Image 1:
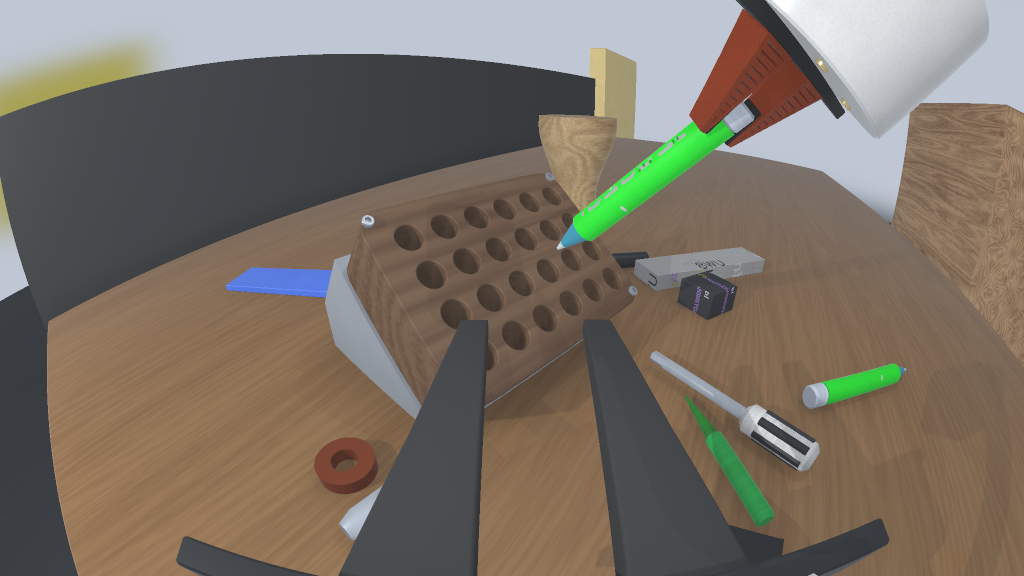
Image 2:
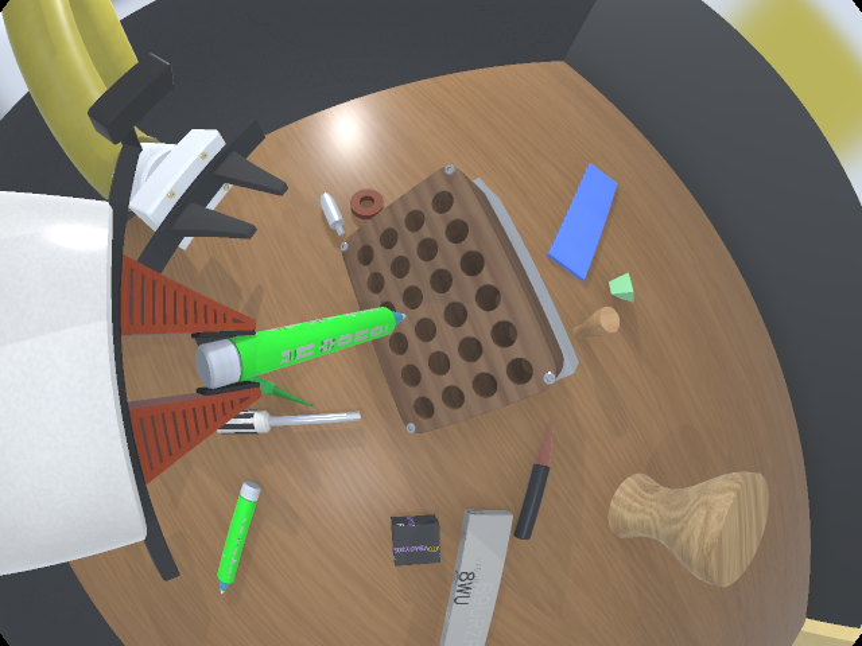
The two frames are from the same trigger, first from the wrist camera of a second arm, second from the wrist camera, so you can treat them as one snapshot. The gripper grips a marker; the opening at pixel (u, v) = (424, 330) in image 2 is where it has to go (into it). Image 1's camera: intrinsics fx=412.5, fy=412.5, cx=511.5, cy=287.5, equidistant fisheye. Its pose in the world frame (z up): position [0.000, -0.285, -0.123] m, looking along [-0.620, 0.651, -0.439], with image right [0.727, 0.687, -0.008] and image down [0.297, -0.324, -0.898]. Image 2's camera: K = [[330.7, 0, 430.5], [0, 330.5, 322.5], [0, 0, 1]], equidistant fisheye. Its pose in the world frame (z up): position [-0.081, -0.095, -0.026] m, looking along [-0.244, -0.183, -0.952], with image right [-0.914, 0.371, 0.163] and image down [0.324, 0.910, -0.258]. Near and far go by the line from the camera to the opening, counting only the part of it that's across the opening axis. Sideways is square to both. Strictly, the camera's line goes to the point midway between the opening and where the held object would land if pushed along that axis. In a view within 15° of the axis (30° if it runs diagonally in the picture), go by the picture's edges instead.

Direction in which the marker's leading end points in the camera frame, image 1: [-0.59, 0.45, 0.67]
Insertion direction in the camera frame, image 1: [-0.47, 0.48, 0.74]
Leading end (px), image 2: (404, 315)
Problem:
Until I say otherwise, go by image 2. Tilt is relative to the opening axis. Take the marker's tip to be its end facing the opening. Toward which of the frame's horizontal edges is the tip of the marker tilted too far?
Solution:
Toward the top edge
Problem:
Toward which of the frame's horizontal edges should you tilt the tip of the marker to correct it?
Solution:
Toward the bottom edge
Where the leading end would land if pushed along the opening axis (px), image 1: (536, 269)
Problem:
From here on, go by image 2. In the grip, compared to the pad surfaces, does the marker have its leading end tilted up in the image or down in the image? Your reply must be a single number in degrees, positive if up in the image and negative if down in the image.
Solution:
8
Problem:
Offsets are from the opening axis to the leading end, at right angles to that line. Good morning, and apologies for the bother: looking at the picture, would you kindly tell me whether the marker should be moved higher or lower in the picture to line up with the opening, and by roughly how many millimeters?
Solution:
Lower, by 8 mm
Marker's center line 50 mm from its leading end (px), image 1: (635, 188)
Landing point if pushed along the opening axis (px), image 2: (424, 315)
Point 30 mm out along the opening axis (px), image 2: (395, 332)
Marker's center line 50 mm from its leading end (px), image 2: (336, 333)
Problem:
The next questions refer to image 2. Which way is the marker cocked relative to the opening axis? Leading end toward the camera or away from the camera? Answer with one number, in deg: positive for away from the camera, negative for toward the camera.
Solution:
-1
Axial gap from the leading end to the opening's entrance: 20 mm
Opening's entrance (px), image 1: (548, 270)
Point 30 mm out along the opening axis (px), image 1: (582, 238)
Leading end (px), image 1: (557, 248)
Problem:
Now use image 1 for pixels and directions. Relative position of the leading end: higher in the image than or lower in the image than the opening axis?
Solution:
Higher
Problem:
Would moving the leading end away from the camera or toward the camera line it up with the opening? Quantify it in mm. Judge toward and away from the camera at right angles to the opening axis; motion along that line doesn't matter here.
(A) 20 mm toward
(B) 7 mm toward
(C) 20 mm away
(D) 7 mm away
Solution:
D
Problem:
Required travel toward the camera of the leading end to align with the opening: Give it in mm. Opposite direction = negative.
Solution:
-7
